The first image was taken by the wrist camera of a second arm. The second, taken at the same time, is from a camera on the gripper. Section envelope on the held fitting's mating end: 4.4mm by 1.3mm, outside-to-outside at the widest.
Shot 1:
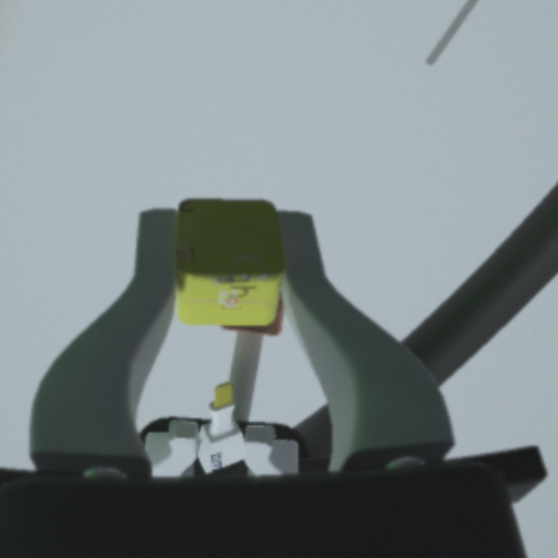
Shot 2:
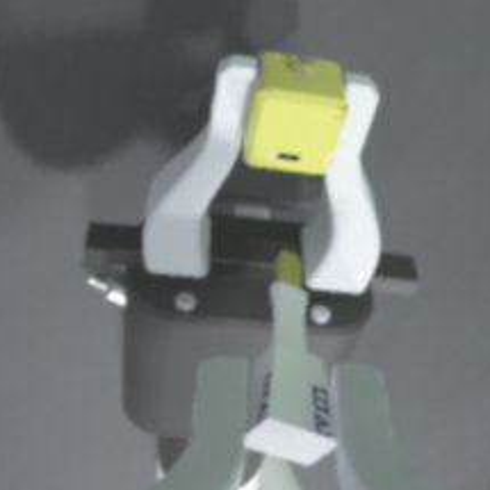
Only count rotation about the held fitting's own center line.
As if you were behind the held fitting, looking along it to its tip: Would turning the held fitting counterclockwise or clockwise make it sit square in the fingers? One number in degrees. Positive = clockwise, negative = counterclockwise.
-27
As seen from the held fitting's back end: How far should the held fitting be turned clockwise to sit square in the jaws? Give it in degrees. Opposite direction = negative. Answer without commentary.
-27
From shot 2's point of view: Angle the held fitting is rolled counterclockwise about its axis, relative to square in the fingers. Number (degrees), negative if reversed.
-27
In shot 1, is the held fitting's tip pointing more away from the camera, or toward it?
Toward
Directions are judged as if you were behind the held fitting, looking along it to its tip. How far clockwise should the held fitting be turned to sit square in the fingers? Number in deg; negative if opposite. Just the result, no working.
-27
